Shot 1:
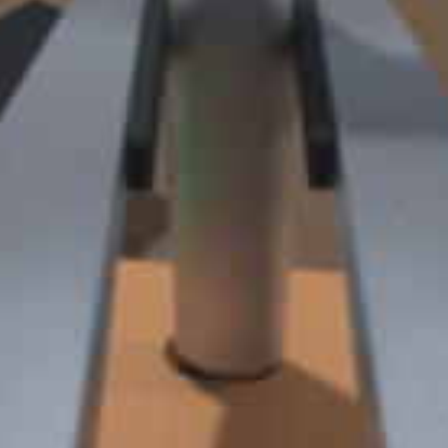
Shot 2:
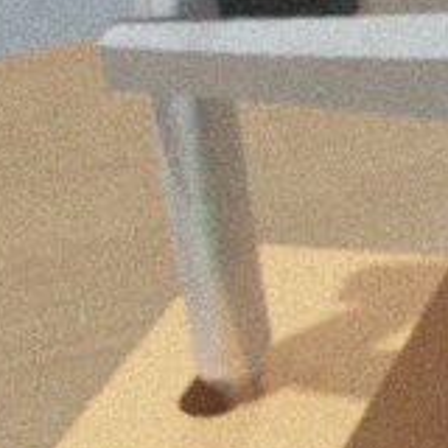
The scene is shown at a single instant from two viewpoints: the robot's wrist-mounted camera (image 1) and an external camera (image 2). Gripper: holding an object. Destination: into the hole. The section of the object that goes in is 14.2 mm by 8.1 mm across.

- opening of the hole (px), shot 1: [223, 353]
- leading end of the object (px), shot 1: [230, 361]
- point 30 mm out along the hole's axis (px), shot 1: [223, 196]
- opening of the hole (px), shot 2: [220, 386]
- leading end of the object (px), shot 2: [238, 376]
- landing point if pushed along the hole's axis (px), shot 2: [239, 383]
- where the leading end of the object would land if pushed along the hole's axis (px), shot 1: [230, 366]
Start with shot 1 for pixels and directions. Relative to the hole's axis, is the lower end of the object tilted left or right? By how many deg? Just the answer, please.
0 deg
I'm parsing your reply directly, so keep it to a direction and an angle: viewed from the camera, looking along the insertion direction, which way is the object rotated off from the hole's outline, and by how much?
clockwise 4°
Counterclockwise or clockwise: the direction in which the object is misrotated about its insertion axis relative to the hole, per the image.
clockwise
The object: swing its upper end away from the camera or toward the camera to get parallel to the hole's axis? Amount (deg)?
0 deg
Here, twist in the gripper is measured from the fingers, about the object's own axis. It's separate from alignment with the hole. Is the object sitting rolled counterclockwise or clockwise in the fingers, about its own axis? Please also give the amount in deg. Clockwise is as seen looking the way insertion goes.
clockwise, 8 deg
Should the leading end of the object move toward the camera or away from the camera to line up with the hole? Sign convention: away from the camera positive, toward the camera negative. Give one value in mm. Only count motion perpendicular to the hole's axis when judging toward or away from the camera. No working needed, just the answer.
2.5
